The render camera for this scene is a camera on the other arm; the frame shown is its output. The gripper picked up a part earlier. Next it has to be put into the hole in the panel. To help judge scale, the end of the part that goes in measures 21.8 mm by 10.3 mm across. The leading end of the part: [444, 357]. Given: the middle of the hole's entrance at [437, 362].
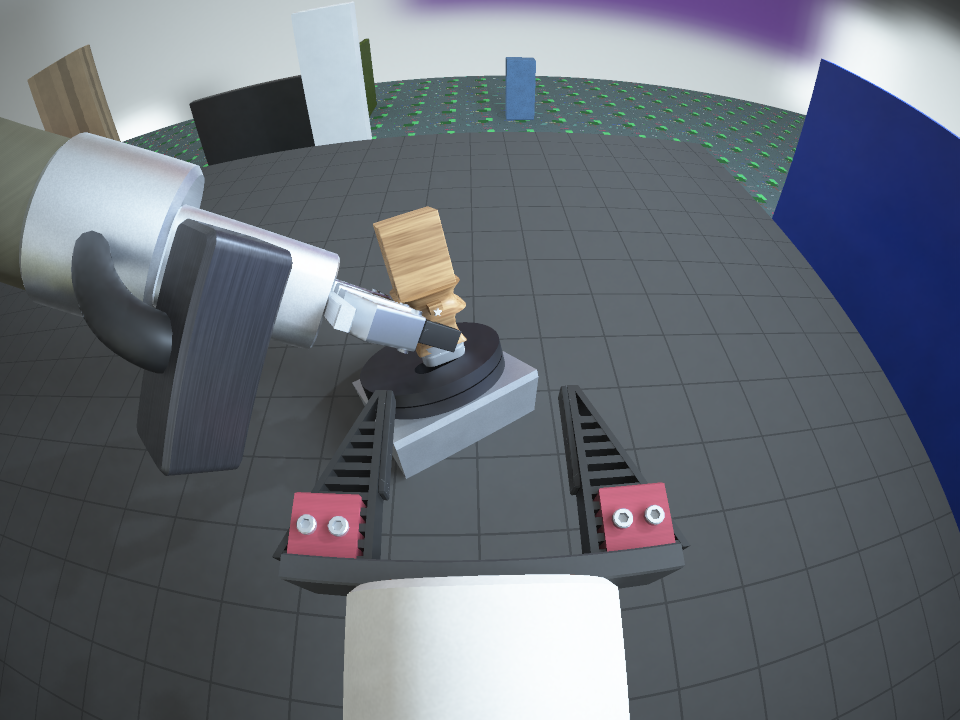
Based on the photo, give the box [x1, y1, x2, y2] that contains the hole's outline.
[414, 350, 460, 373]
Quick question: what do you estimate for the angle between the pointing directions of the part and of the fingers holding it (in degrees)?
50°
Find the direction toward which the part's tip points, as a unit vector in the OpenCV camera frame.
[0.22, 0.85, 0.48]
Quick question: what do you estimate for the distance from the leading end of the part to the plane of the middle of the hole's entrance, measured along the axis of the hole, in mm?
0.4 mm
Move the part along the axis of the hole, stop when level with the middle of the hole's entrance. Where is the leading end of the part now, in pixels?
[445, 358]
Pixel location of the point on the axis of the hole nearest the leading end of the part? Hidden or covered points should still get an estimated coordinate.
[437, 361]
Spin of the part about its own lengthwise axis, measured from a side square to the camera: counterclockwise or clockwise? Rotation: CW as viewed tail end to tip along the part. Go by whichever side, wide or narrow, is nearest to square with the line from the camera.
counterclockwise
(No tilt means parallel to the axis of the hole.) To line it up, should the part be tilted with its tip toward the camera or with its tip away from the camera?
Tilt it 2° with its tip toward the camera.
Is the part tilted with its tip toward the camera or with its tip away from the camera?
It's tilted 2° with its tip away from the camera.
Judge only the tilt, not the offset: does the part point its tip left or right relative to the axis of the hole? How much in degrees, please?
left, 1°
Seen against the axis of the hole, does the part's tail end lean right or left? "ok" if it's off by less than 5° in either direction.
ok
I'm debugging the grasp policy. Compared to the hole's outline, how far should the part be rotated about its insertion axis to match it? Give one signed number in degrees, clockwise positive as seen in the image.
-10°
